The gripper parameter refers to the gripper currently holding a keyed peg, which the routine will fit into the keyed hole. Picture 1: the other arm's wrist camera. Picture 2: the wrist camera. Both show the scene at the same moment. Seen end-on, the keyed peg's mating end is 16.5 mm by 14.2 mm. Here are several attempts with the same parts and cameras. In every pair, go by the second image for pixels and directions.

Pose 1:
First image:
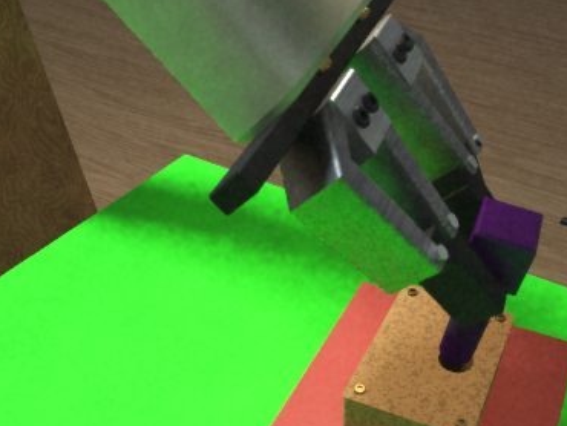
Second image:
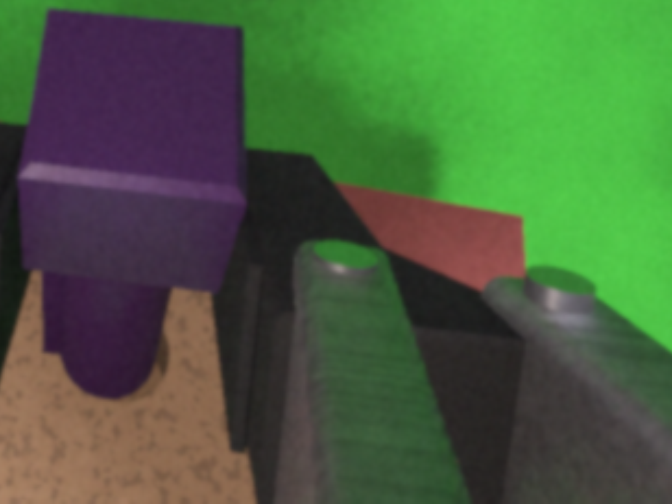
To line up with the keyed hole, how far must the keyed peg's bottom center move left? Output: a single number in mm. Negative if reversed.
-1.9
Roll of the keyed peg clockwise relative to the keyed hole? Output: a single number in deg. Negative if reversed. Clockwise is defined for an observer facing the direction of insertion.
-6
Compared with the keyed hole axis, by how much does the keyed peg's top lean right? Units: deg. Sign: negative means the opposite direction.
4
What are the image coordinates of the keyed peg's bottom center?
[107, 351]
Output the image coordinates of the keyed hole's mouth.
[120, 350]
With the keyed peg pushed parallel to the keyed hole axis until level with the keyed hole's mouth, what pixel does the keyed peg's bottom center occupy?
[107, 355]
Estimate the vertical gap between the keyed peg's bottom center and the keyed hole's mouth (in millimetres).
2.5 mm

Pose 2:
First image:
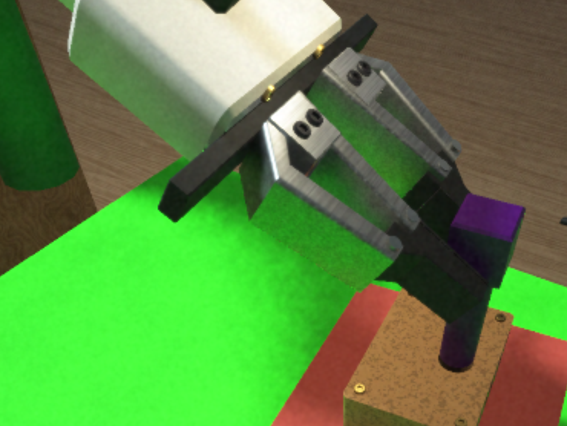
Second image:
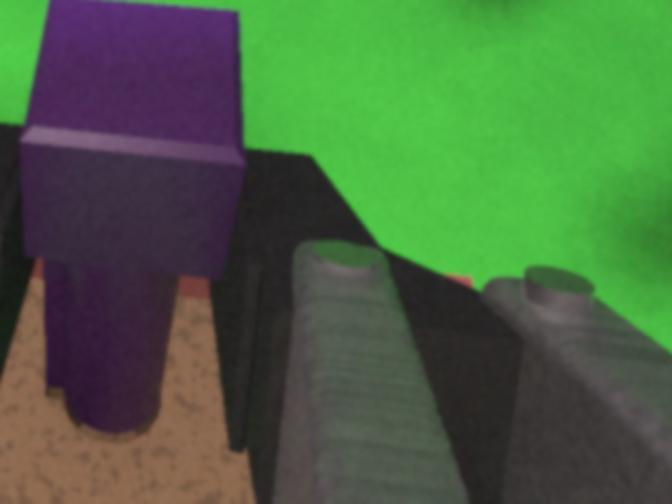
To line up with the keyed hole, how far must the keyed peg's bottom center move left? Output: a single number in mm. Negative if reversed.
-0.1
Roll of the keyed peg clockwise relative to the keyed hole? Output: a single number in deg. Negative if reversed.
0
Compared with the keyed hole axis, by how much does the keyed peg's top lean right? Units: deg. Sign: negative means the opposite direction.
0
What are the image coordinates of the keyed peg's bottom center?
[111, 385]
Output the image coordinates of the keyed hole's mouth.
[111, 391]
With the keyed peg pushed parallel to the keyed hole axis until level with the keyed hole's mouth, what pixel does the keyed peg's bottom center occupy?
[111, 391]
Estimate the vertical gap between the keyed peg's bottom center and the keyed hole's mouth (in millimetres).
1.9 mm

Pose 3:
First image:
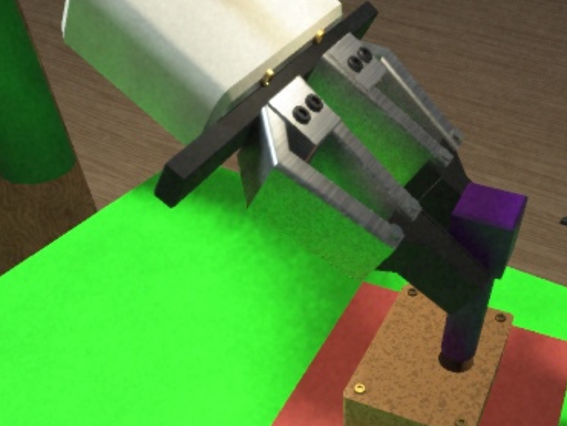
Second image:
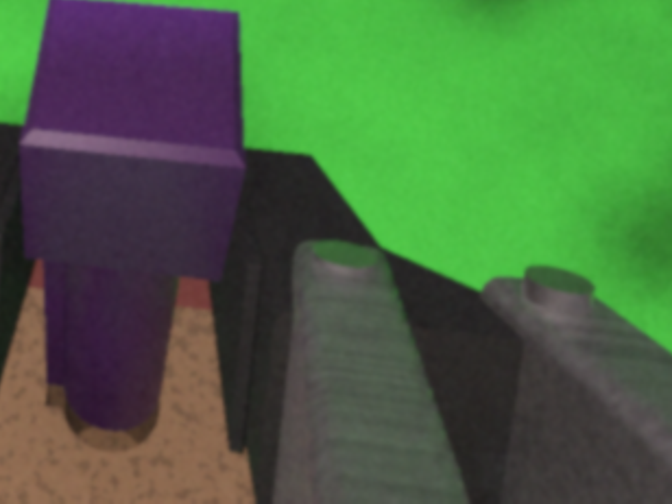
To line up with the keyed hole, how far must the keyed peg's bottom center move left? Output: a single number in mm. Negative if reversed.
0.0
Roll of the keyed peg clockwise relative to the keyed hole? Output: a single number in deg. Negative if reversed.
0
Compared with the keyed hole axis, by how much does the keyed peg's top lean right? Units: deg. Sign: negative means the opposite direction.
0
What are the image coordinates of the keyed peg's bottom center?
[112, 383]
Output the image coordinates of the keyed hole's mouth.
[110, 400]
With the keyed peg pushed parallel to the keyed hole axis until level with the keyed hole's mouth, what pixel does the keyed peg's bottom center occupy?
[110, 400]
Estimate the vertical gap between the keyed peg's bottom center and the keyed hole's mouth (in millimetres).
5.8 mm

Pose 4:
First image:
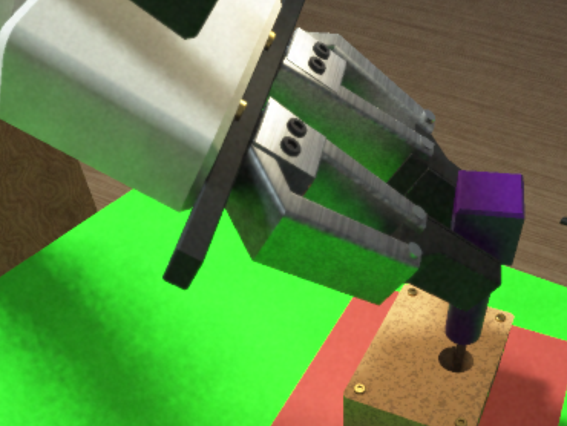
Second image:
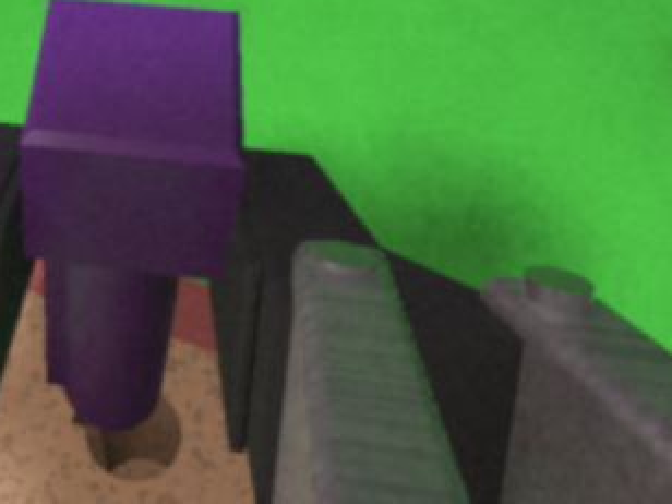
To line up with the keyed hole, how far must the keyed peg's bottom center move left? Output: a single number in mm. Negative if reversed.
-2.2
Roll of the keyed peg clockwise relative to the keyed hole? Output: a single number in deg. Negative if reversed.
-15
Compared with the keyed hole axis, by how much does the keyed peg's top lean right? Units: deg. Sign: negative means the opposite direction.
6
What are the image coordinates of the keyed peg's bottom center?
[112, 383]
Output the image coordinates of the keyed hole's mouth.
[133, 431]
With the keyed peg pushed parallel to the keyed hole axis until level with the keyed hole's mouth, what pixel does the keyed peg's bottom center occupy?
[118, 426]
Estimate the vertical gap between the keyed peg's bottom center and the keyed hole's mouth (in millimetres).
13.5 mm

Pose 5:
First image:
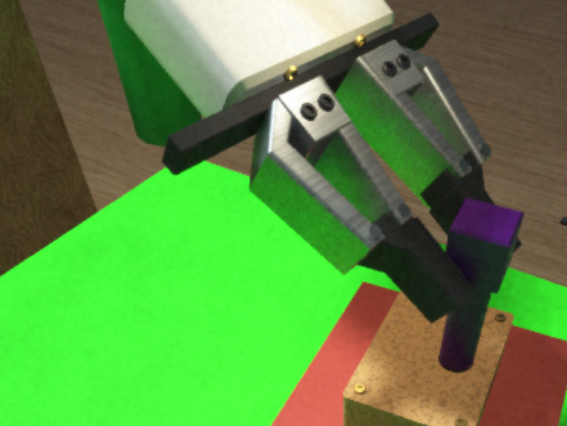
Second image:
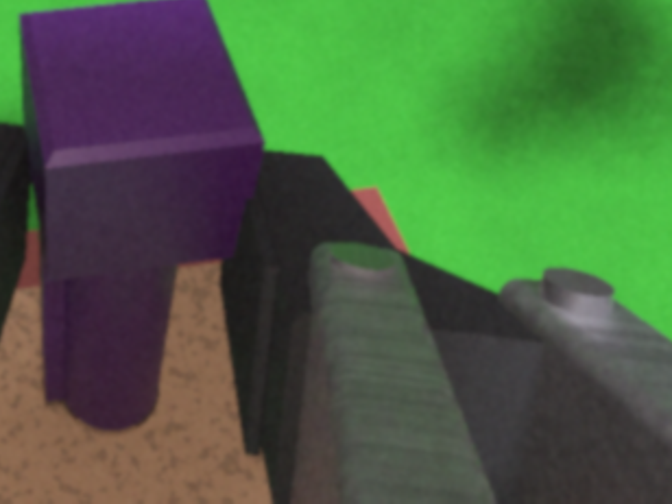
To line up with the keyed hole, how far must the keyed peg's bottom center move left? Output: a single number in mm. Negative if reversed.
0.0
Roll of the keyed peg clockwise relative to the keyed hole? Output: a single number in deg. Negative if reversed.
0
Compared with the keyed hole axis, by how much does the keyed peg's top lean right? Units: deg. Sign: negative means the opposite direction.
0
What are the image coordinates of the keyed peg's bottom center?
[108, 382]
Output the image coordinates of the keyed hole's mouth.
[108, 383]
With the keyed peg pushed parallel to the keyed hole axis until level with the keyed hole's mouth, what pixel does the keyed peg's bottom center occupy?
[108, 383]
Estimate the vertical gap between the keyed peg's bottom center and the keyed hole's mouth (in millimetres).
0.2 mm
